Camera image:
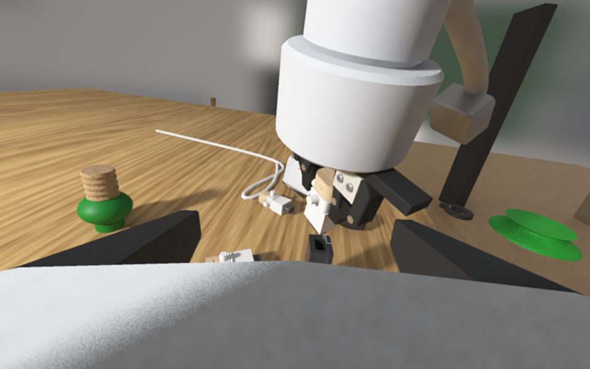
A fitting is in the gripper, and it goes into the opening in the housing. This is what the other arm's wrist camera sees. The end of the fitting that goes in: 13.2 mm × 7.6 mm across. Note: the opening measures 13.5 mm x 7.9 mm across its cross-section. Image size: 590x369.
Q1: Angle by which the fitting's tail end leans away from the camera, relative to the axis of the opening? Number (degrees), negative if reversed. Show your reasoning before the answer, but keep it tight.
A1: Tip at (318, 228)
30 mm back along its center line: (326, 198)
If it were straight, that would be at (325, 192)
The difference has a component of 5.0 px closer to the camera
At about 0.65 px/mm, that's 5.0 / 0.65 = 7.7 mm
Its tail end leans asin(7.7 / 30) = 15° that way, so its tip points farther from the camera
Answer: -15
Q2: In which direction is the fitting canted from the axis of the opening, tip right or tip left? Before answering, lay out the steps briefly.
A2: Tip at (318, 228)
30 mm back along its center line: (326, 198)
If it were straight, that would be at (325, 192)
The difference has a component of 2.6 px right
At about 1.49 px/mm, that's 2.6 / 1.49 = 1.7 mm
Its tail end leans asin(1.7 / 30) = 3° that way, so its tip points left
Answer: left
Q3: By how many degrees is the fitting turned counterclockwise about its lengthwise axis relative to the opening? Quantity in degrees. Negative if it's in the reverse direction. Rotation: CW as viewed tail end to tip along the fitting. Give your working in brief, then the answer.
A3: Across its tip, its midline runs from (313, 222) to (322, 234)
Matched to the opening, that would run from (317, 221) to (318, 234)
So it's rolled about 31° counterclockwise
Answer: 31
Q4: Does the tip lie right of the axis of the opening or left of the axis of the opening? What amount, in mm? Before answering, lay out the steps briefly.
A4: Tip at (318, 228), opening at (320, 243)
Gap along the axis ≈ 14.1 mm
Pushed straight in, it lands at (315, 243)
Its miss has a component of 5.4 px left
Scale that way ≈ 1.32 px/mm
Offset = 5.4 / 1.32 = 4.1 mm
Answer: left, 4.1 mm
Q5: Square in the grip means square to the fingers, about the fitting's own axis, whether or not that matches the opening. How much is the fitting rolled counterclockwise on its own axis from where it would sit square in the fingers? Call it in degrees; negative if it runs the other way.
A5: 0
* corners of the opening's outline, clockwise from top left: (314, 238), (324, 238), (326, 250), (316, 249)
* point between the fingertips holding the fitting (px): (322, 201)
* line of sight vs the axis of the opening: 53°
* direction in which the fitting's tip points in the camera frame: [-0.12, 0.76, 0.64]
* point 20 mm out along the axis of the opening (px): (325, 222)
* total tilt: 15°
